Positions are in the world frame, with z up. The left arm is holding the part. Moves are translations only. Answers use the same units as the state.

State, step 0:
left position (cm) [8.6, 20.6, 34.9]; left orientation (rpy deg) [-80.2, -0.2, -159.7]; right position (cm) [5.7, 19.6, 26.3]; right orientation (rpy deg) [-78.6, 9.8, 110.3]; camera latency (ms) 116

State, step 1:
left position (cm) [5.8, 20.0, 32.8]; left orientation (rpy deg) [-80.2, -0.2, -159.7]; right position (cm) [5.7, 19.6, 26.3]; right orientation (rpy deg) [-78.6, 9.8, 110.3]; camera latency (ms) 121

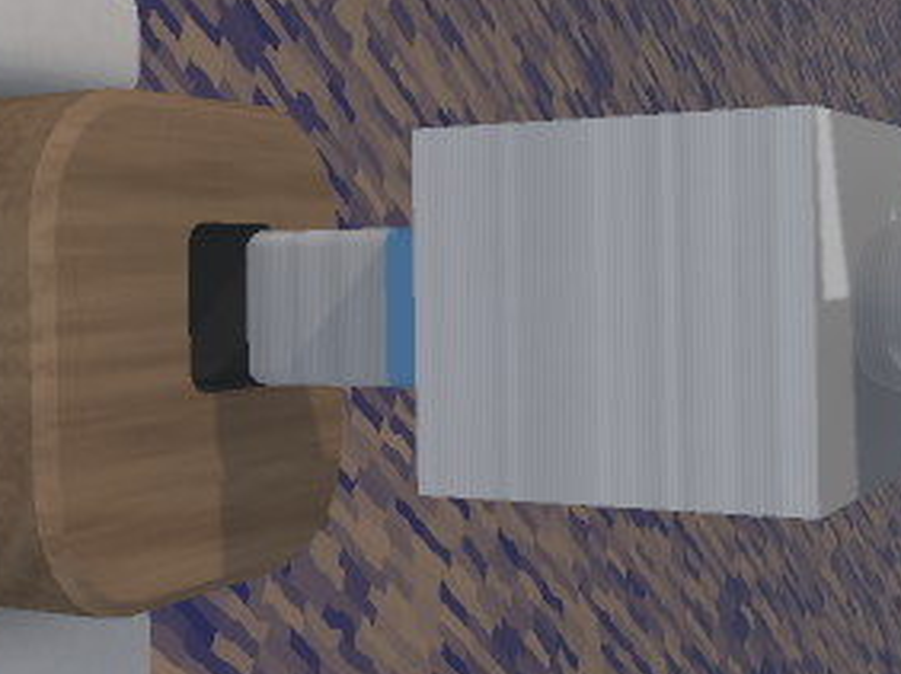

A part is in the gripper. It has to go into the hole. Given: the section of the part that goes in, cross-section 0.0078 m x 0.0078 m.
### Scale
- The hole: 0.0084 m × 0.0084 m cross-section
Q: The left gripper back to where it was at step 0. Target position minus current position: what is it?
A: [2.8, 0.6, 2.1]
